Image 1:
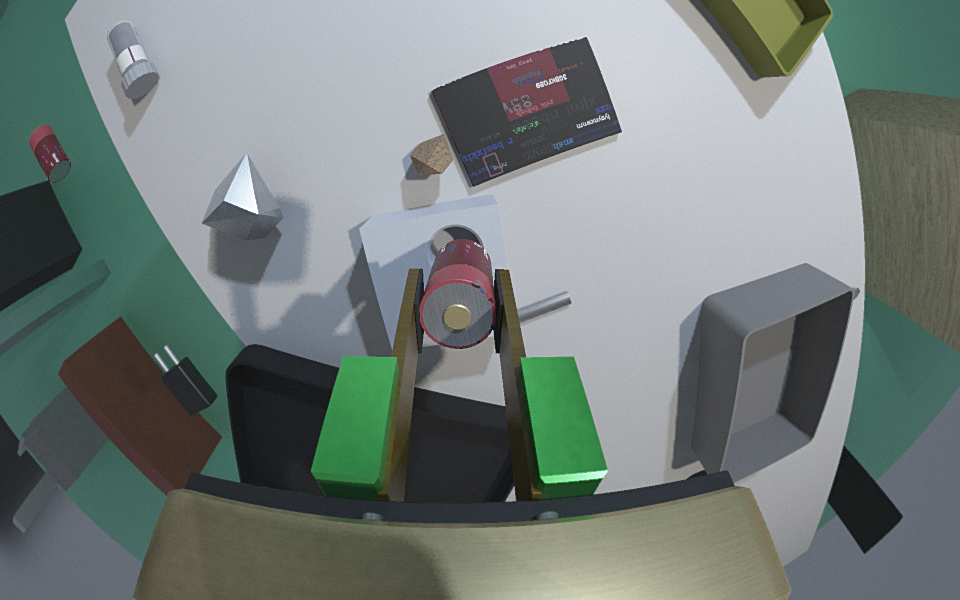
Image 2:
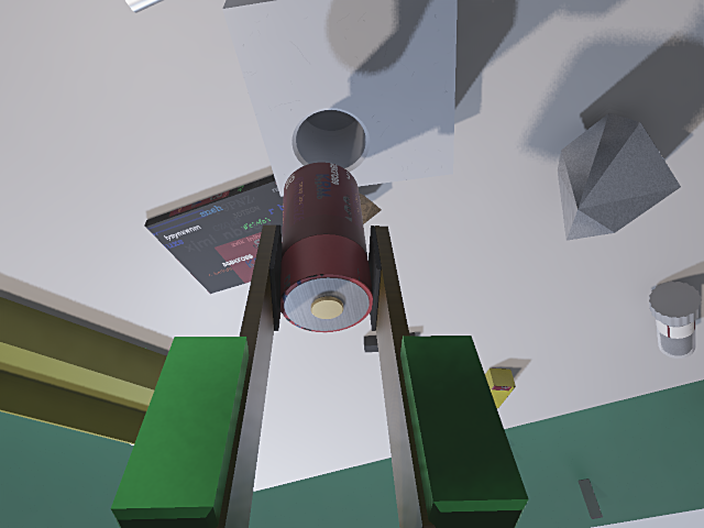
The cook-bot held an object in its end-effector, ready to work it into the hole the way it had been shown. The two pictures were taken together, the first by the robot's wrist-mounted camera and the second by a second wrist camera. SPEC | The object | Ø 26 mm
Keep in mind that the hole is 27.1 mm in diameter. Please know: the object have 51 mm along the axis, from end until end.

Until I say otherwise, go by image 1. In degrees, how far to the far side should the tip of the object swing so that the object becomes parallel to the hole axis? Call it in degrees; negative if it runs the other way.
0.0
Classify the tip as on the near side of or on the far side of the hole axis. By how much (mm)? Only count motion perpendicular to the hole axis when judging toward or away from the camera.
1.9 mm to the near side
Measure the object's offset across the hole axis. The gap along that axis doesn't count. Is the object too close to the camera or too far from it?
Too close
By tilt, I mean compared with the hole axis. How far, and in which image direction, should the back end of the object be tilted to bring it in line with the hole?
2.4° to the right
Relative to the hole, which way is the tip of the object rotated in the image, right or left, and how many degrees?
Right, 2.4 degrees
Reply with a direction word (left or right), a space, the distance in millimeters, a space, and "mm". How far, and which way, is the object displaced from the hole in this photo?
right 3.5 mm
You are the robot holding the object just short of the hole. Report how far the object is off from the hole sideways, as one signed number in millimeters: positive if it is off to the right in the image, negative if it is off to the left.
+3.5 mm
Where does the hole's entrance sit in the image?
(455, 252)
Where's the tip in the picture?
(462, 266)
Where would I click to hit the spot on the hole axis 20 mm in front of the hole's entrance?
(455, 264)
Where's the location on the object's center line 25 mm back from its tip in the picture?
(460, 287)
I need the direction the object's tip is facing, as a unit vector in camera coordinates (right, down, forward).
[-0.01, -0.41, 0.91]
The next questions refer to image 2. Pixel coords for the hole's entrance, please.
(331, 144)
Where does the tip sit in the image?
(321, 193)
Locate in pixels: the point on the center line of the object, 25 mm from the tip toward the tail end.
(323, 243)
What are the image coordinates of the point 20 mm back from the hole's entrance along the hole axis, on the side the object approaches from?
(331, 175)
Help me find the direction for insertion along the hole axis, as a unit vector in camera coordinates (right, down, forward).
[-0.03, -0.73, 0.69]
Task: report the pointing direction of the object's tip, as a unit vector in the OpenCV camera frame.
[-0.08, -0.73, 0.68]
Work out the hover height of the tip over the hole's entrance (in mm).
27.8
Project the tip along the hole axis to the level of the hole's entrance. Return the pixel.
(321, 148)
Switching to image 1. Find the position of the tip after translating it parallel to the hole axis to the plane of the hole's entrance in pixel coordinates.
(462, 249)
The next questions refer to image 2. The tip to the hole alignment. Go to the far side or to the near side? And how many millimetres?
1.9 mm to the near side
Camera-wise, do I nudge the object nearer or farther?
nearer
